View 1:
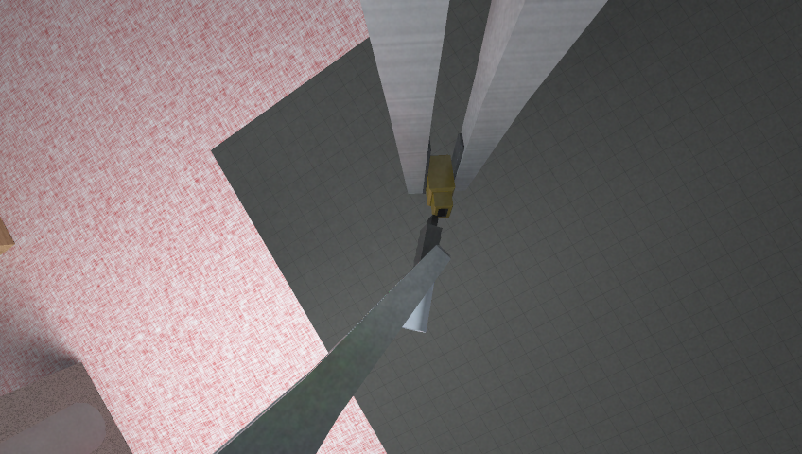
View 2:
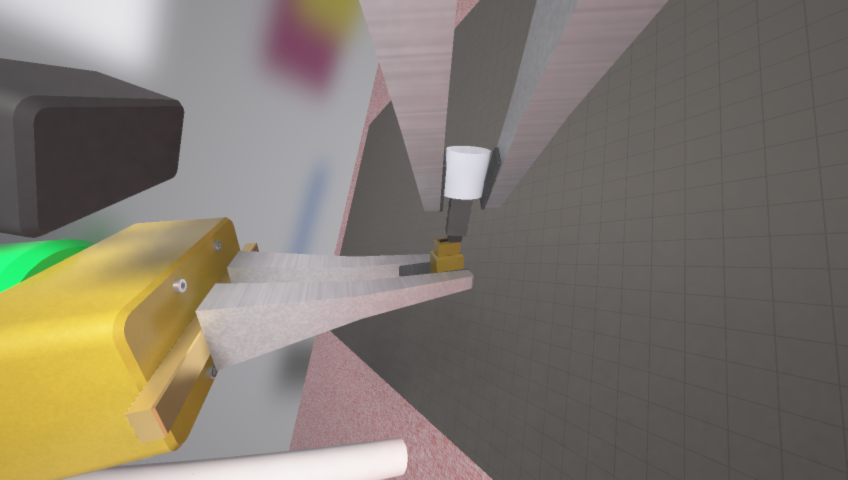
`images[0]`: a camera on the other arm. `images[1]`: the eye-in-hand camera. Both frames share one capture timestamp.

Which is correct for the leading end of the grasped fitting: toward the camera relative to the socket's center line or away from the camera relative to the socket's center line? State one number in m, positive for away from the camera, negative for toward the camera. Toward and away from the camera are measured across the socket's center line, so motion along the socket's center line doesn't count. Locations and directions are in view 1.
0.0017
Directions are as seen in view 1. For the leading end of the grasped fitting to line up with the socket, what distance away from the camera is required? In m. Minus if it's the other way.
-0.0017
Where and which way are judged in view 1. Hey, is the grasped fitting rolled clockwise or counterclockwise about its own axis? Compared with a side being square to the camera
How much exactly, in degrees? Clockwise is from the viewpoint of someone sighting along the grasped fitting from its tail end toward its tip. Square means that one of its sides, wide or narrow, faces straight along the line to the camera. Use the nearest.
Can't tell exactly from this view: probably between 20 deg clockwise and 9 deg counterclockwise. A closer look or another angle would help.
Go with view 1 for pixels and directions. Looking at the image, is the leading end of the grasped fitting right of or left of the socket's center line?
left
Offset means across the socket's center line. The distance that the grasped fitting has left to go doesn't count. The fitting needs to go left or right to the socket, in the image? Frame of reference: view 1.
Right
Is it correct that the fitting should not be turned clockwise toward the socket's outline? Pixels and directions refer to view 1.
Yes
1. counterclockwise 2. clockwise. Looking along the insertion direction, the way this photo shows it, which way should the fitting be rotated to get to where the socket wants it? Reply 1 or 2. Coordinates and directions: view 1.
1
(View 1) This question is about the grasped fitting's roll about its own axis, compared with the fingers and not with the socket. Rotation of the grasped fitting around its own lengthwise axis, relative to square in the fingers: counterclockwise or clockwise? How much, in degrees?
1 deg clockwise
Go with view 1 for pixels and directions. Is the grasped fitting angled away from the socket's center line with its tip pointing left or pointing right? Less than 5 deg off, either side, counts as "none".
right
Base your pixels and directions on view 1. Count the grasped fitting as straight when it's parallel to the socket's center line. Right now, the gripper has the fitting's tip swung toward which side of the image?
Right
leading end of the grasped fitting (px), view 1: (433, 217)
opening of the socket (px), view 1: (442, 213)
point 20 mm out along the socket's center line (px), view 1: (448, 260)
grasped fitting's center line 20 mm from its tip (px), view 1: (424, 263)
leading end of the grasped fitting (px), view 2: (454, 241)
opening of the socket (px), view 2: (446, 240)
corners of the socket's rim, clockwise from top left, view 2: (438, 239), (452, 237), (455, 240), (440, 242)
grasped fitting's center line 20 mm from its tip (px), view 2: (460, 204)
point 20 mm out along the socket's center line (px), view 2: (447, 199)
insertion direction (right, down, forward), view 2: [0.02, 0.92, 0.38]
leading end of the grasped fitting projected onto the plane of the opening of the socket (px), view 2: (454, 242)
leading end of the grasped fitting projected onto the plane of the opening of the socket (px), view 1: (432, 215)
